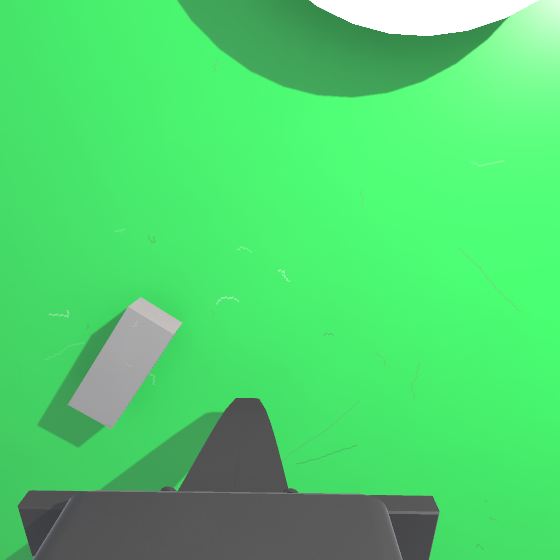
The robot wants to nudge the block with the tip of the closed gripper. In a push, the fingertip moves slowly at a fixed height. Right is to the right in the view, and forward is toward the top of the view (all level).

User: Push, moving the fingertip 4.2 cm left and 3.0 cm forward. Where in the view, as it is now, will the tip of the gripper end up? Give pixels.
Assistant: [149, 339]

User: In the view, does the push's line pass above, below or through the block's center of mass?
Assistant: Above it

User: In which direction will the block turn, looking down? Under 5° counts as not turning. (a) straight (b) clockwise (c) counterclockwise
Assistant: c

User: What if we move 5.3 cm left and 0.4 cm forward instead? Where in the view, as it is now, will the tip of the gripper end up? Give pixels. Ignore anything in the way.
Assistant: [128, 393]
